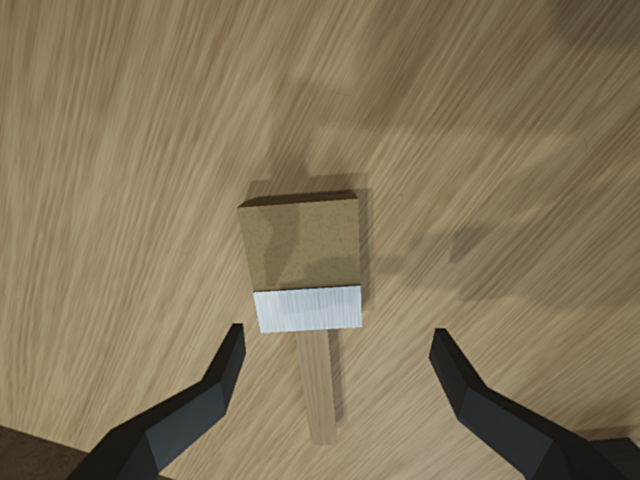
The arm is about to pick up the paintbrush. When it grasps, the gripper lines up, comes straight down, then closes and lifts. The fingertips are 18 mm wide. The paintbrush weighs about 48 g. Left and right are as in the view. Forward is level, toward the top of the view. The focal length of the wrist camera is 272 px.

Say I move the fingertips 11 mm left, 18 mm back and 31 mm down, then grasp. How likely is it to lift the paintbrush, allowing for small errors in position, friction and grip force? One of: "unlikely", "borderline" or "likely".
likely

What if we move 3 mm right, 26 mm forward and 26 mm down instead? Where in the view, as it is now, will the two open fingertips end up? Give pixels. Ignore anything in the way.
(258, 260) and (424, 264)

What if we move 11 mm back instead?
(247, 358) and (427, 362)

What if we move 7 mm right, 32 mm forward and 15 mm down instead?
(261, 260) and (445, 264)

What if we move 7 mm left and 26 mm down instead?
(245, 303) and (400, 307)

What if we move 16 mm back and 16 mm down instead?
(256, 340) and (414, 344)

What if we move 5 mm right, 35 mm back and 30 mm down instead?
(272, 348) and (411, 351)

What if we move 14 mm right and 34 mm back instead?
(281, 393) and (449, 397)
